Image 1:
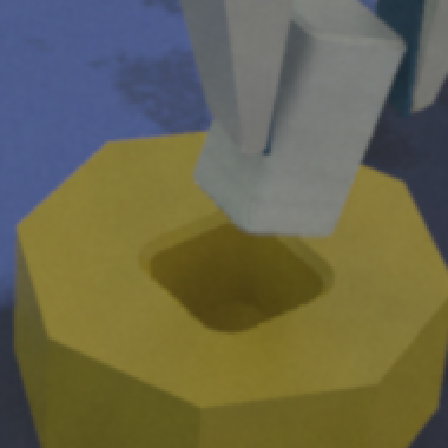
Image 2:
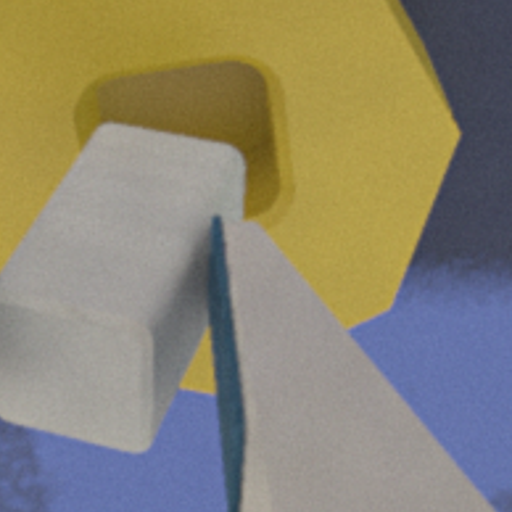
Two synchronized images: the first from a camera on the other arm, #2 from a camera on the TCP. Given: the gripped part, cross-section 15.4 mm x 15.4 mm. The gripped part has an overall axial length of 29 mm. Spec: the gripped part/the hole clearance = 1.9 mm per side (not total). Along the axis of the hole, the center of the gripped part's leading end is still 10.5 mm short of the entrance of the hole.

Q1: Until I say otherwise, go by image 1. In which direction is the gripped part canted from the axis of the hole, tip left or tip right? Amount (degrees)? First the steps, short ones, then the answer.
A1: Tip at [260, 208]
20 mm back along its center line: [311, 74]
If it were straight, that would be at [272, 86]
The difference has a component of 38.7 px right
At about 7.81 px/mm, that's 38.7 / 7.81 = 5.0 mm
Its rear end leans asin(5.0 / 20) = 14° that way, so its tip points left
=> 14° left
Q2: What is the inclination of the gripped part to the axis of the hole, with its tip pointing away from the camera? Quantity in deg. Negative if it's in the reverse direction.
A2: -15
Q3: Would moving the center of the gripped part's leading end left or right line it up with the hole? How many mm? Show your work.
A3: Tip at [260, 208], hole at [236, 267]
Gap along the axis ≈ 10.5 mm
Pushed straight in, it lands at [255, 269]
Its miss has a component of 18.7 px right
Scale that way ≈ 7.45 px/mm
Offset = 18.7 / 7.45 = 2.5 mm
=> 2.5 mm left
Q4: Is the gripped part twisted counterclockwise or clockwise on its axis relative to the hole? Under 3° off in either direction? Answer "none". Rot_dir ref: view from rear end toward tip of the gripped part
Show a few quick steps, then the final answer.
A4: Across its tip, its midline runs from [217, 206] to [302, 211]
Matched to the hole, that would run from [222, 210] to [297, 206]
So it's rolled about 10° clockwise
=> Clockwise
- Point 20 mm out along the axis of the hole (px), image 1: [246, 149]
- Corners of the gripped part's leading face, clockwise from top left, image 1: [193, 179], [277, 185], [329, 237], [243, 233]
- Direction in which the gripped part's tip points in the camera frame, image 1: [-0.32, 0.88, 0.34]
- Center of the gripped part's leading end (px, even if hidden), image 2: [170, 194]
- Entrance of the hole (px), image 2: [186, 156]
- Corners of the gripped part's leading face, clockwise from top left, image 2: [104, 123], [239, 149], [234, 263], [106, 236]
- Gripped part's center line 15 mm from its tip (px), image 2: [119, 282]
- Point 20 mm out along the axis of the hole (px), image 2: [195, 256]
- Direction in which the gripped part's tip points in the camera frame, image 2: [0.35, -0.57, 0.75]
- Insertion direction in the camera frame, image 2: [0.00, -0.53, 0.85]
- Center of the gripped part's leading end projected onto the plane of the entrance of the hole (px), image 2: [166, 144]
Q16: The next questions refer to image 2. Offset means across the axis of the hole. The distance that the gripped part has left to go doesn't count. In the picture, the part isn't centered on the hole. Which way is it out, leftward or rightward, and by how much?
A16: Leftward, 2.0 mm
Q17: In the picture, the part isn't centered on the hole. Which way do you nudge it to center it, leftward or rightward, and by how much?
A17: Rightward, 2.0 mm
